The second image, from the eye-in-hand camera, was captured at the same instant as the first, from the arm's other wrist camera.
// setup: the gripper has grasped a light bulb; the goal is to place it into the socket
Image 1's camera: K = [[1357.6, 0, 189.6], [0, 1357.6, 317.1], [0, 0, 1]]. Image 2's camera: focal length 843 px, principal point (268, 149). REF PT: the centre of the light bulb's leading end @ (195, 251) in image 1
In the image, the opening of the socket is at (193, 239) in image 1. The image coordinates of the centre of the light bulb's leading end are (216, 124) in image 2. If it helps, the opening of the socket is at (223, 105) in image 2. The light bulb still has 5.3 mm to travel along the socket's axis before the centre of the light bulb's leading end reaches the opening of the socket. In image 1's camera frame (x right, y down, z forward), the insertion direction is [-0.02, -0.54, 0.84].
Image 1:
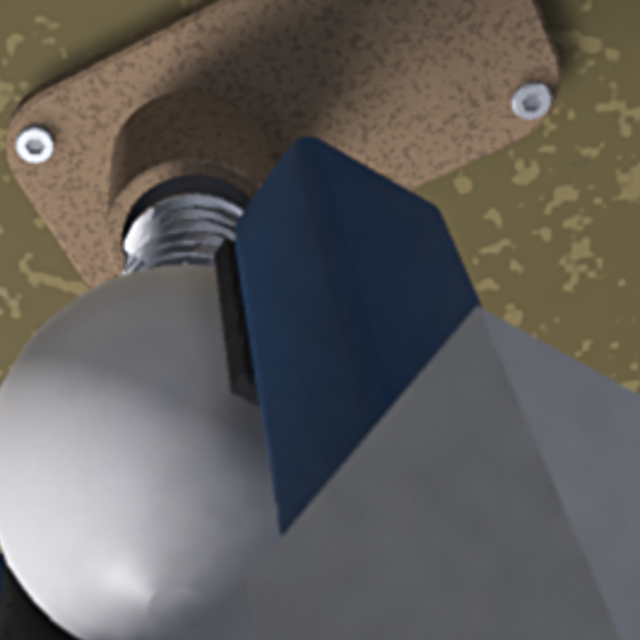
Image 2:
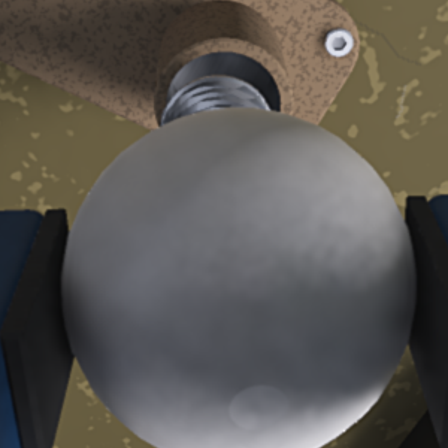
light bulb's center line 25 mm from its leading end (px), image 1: (189, 376)
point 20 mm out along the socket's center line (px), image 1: (197, 328)
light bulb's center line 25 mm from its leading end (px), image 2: (230, 212)
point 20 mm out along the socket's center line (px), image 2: (228, 164)
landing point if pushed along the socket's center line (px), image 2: (216, 110)
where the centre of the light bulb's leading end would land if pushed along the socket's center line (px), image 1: (194, 229)
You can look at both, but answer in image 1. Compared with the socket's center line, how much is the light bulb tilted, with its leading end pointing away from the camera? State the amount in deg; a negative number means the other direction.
-1
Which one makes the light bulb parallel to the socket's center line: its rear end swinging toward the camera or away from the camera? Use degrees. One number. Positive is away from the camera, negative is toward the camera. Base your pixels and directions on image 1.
-1
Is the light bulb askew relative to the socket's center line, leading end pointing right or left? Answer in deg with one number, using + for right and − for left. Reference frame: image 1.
3
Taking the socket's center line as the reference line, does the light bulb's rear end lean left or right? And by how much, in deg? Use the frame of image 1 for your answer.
3 degrees left
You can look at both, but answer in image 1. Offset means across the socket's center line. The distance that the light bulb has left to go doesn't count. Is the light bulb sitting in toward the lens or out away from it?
in
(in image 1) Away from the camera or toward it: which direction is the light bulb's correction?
Away from the camera.
